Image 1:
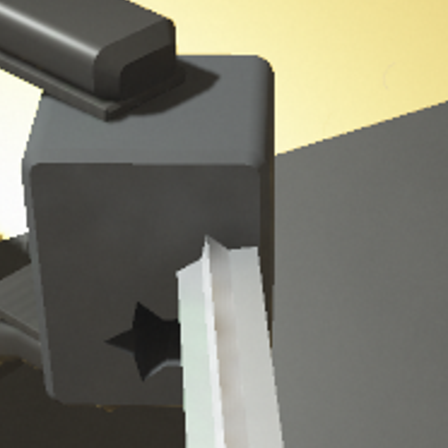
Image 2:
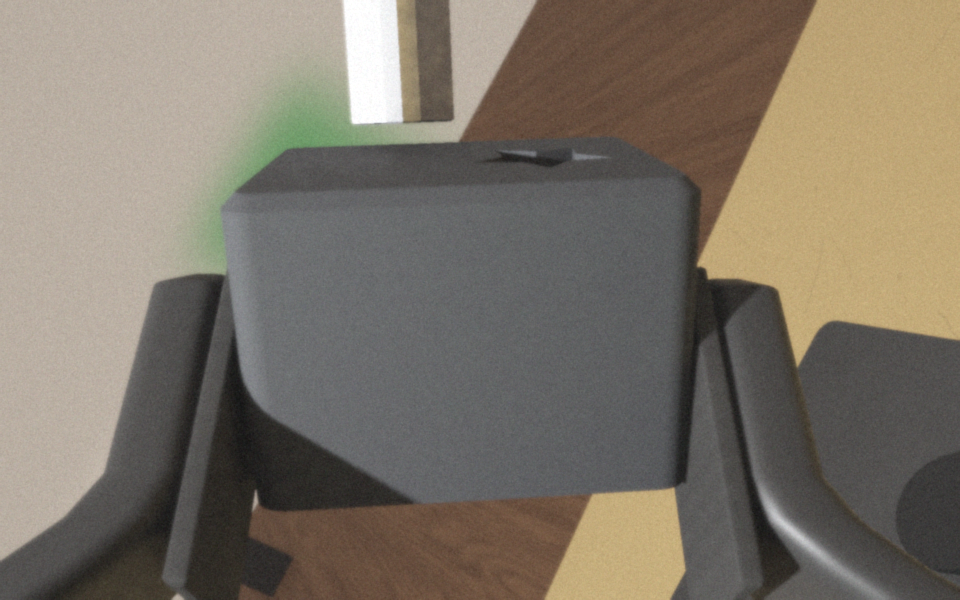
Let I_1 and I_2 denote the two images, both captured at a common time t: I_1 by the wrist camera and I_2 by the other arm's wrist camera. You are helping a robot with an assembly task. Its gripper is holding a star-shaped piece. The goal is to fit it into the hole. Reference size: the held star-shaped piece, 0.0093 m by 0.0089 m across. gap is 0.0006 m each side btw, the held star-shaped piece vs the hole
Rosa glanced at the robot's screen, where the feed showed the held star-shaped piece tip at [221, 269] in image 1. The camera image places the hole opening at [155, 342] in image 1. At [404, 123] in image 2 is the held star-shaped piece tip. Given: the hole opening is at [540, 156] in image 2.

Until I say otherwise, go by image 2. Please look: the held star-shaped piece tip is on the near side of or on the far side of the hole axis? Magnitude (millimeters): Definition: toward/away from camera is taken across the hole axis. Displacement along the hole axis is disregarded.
Far side, 7.5 mm

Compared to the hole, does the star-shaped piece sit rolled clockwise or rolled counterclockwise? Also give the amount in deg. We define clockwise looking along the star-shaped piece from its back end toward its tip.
Clockwise, 0.1°

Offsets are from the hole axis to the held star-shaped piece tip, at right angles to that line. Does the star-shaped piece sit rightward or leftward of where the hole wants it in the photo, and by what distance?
Leftward, 12.2 mm

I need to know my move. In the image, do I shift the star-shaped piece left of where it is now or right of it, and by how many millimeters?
Right of it, 12.2 mm

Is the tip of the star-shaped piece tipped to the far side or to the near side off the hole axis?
Near side

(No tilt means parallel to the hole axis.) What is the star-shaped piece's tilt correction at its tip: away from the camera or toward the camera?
The tip needs 5.4° away from the camera.
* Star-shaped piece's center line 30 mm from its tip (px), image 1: [237, 434]
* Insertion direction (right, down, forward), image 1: [0.02, -0.64, 0.77]
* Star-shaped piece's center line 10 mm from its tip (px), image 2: [398, 11]
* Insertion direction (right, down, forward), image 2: [0.03, 0.95, 0.31]
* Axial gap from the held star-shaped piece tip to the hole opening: 2.4 mm
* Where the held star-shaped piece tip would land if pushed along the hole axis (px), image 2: [405, 149]
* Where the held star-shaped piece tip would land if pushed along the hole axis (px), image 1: [222, 257]

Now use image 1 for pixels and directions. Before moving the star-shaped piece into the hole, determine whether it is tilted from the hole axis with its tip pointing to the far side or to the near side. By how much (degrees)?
Far side, 0.9°

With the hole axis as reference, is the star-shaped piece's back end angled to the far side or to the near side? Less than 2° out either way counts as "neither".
neither
